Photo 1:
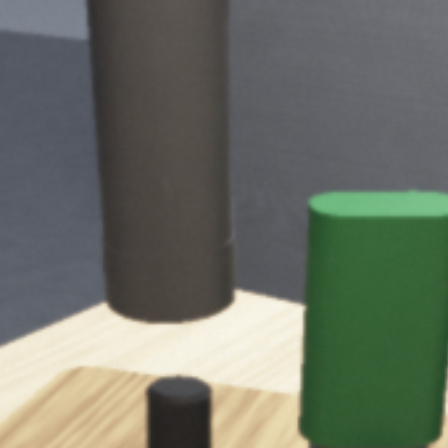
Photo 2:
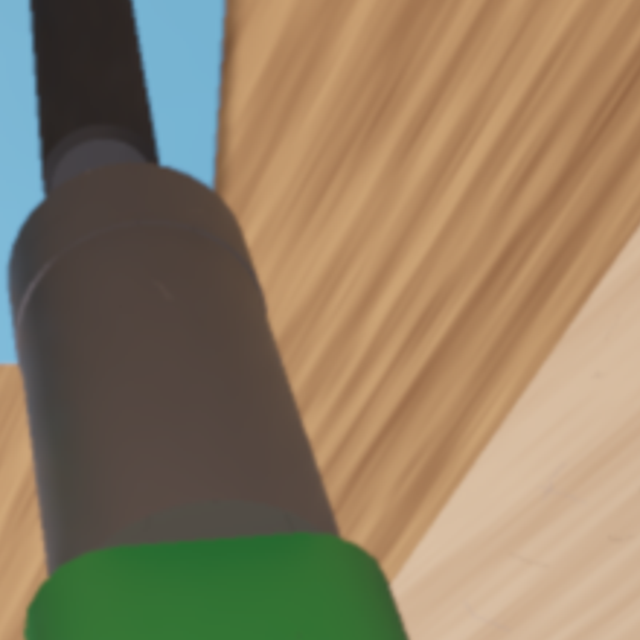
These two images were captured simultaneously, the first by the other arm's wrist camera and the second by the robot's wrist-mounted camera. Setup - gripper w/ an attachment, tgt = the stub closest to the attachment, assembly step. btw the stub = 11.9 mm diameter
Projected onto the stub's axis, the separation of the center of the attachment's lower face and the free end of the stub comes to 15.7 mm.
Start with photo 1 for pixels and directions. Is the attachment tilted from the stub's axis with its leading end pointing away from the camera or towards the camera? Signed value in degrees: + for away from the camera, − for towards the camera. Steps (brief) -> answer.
Leading end at (170, 299)
30 mm back along its center line: (163, 120)
If it were straight, that would be at (170, 118)
The difference has a component of 2.2 px towards the camera
At about 1.31 px/mm, that's 2.2 / 1.31 = 1.7 mm
Its rear end leans asin(1.7 / 30) = 3° that way, so its leading end points away from the camera
=> 3
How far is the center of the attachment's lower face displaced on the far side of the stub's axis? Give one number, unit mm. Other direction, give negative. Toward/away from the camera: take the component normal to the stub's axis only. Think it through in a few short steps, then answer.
Photo 1: leading end at (170, 299), stub at (179, 385)
Photo 2: leading end at (127, 273), stub at (102, 185)
Let g be the gap along the axis, d the offset away from photo 1's camera, and s the offset to the right in photo 1
s ≈ -1.4 mm
In photo 1 it looks 14.6 mm out along the axis: 0.92 g + 0.39 d = 14.6
In photo 2 it looks 8.1 mm out along the axis: 0.49 g + 0.86 d - 0.14 s = 8.1
Solving: g = 15.8 mm, d = 0.2 mm
=> 0.2
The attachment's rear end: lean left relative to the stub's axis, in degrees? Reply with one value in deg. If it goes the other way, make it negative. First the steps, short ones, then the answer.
Leading end at (170, 299)
30 mm back along its center line: (163, 120)
If it were straight, that would be at (170, 118)
The difference has a component of 7.2 px left
At about 6.3 px/mm, that's 7.2 / 6.3 = 1.1 mm
Its rear end leans asin(1.1 / 30) = 2° that way, so its leading end points right
=> 2
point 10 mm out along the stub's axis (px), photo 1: (179, 331)
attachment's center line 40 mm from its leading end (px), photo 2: (186, 531)
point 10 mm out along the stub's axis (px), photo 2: (108, 238)
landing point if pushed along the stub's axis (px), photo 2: (116, 188)
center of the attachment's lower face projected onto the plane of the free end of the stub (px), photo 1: (171, 384)
